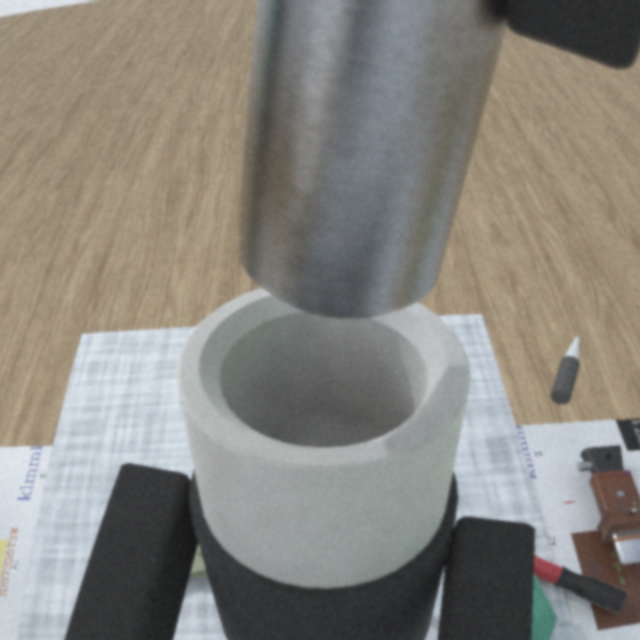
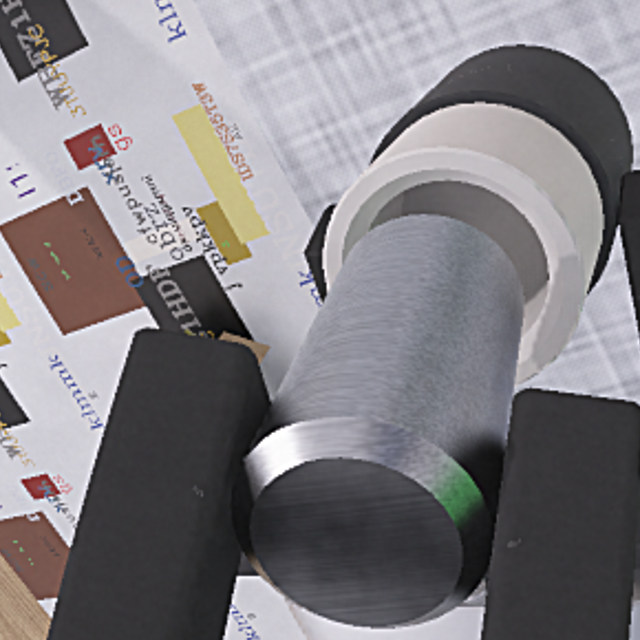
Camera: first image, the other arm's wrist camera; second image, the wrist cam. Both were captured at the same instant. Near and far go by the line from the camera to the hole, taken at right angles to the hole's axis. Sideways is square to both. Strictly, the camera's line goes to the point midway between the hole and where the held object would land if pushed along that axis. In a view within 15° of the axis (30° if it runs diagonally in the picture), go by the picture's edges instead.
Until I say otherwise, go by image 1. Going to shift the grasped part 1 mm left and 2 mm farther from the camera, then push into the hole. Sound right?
Not yet. That move goes the wrong way. Tilt the grasped part's back end 5.7° left and 2.9° farther from the camera, pivoting on its leading end. Shift the grasped part 1 mm left and 2 mm closer to the camera. Then slide it straight in.

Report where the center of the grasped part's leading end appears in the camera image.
(337, 268)

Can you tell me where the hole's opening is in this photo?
(323, 357)

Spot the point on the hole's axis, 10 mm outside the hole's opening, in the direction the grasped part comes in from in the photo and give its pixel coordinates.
(325, 274)

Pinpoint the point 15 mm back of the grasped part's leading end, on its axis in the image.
(360, 125)

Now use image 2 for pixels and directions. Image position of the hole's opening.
(450, 278)

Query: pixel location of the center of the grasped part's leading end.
(432, 294)

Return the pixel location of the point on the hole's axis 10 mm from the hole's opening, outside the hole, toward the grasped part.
(428, 316)

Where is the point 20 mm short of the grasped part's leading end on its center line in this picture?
(402, 391)

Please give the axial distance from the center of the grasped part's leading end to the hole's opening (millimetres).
9

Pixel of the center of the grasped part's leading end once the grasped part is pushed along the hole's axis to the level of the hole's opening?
(453, 260)

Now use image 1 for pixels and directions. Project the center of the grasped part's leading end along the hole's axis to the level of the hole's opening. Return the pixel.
(334, 345)
